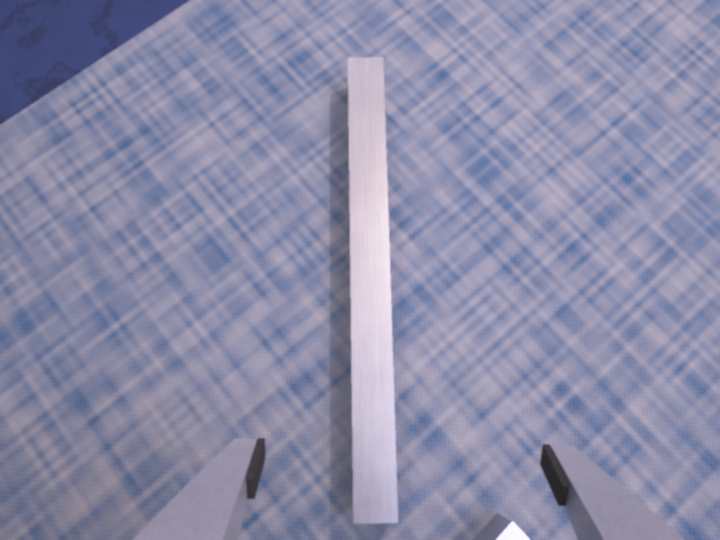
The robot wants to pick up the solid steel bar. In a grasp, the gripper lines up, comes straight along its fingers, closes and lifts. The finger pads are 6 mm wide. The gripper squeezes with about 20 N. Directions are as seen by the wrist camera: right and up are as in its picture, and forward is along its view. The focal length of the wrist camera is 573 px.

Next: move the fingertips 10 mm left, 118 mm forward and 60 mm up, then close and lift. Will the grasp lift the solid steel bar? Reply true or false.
false

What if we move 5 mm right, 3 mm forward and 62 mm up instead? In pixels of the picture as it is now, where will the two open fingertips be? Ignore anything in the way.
(290, 184) and (558, 189)

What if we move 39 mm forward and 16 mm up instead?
(287, 352) and (499, 357)

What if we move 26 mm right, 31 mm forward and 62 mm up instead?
(374, 197) and (598, 202)
